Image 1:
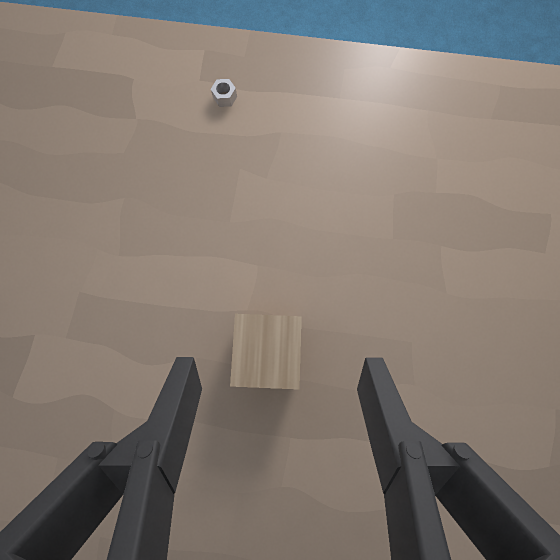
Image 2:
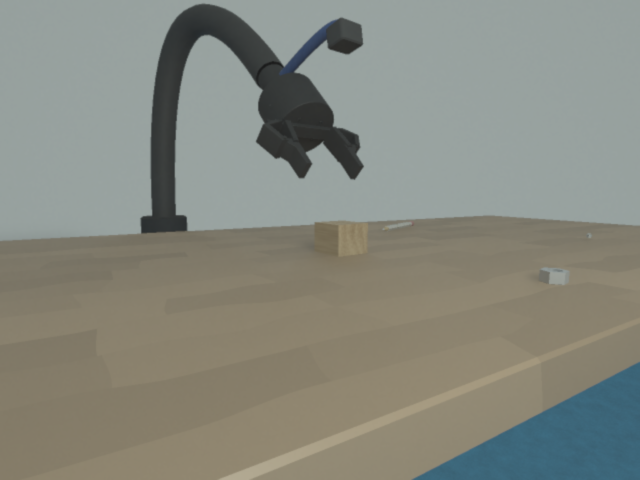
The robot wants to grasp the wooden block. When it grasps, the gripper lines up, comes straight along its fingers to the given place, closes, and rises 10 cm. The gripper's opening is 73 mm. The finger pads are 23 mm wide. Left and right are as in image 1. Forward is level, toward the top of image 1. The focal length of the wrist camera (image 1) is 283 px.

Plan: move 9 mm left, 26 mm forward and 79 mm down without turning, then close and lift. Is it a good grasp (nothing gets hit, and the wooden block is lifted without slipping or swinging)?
Yes

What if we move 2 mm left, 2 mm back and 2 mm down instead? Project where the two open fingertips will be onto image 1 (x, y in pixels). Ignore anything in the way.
(195, 377) and (356, 377)

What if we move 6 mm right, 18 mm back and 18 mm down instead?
(219, 406) and (365, 406)
